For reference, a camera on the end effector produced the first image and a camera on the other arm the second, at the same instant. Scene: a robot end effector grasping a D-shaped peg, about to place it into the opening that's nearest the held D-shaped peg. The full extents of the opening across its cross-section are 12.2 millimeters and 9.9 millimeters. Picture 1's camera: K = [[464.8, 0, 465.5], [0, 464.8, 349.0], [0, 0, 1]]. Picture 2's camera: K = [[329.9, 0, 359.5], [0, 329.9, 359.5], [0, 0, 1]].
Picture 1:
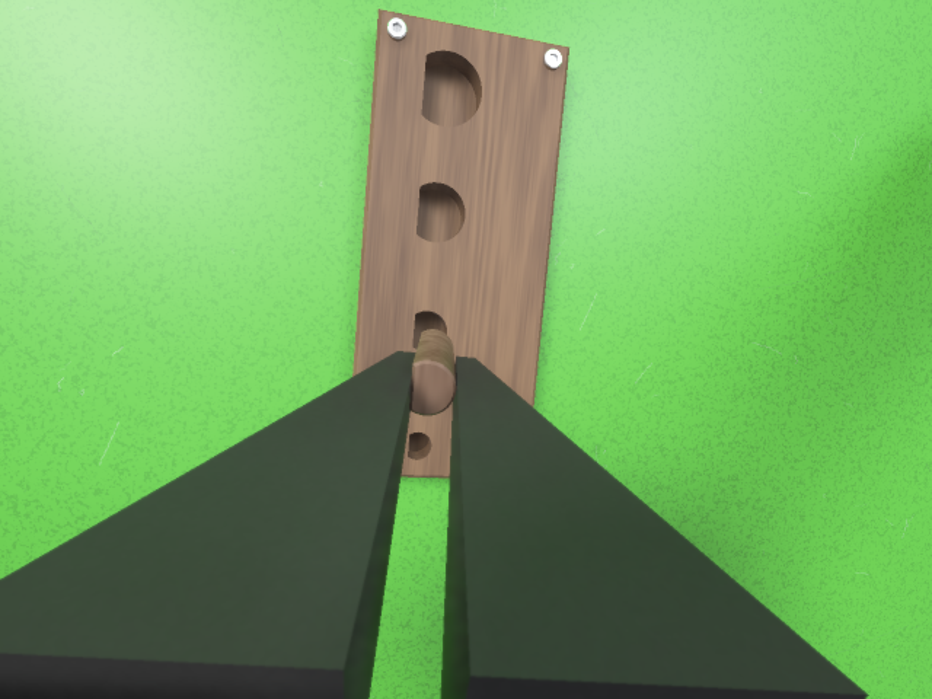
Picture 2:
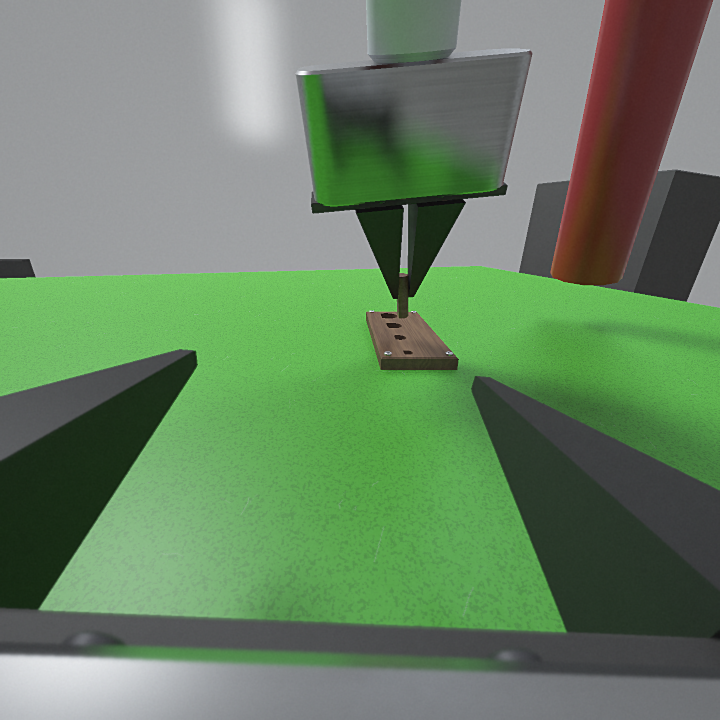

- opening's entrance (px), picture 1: (426, 331)
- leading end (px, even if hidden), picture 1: (432, 349)
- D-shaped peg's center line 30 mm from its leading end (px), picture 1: (427, 383)
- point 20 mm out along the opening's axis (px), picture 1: (433, 335)
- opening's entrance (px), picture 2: (399, 337)
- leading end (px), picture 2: (401, 316)
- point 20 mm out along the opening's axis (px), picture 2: (400, 313)
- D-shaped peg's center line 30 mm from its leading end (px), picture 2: (401, 279)
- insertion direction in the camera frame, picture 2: [-0.03, 0.92, 0.38]
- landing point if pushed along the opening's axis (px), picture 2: (399, 338)
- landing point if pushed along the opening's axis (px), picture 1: (426, 343)

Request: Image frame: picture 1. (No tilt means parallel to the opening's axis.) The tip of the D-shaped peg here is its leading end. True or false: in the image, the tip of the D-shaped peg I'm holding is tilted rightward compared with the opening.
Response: True

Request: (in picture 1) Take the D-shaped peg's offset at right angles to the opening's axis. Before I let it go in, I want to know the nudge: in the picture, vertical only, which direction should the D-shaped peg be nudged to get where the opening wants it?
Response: Up

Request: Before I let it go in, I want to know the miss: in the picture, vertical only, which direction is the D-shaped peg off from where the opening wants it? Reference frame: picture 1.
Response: Down

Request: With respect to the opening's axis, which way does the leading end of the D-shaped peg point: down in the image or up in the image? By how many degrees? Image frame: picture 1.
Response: up, 7.5 degrees

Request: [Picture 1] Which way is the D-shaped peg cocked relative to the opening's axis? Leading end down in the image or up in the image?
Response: up
